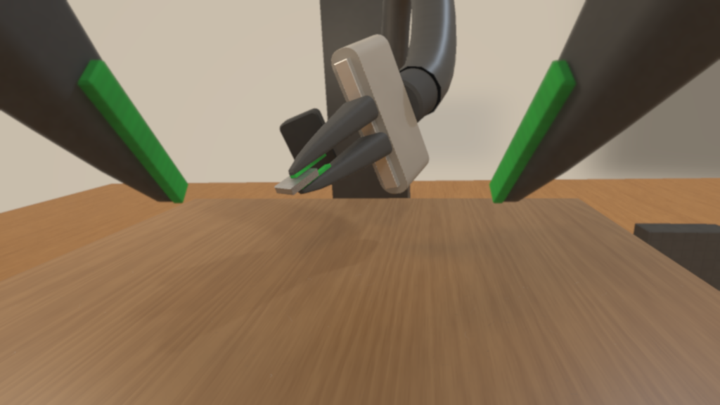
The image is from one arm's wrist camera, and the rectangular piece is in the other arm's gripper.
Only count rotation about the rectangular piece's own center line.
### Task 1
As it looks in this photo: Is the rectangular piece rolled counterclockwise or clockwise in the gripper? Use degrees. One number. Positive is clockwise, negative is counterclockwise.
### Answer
13
